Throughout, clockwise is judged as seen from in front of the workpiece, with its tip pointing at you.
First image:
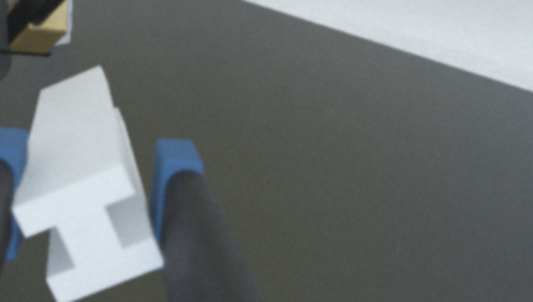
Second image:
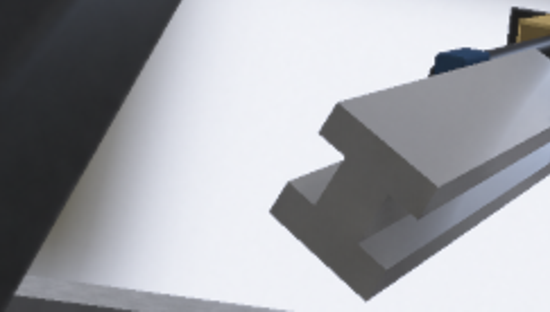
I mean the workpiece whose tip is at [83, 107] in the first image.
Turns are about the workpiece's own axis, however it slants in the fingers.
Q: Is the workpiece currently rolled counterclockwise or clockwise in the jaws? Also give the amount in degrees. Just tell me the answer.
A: 26 degrees clockwise
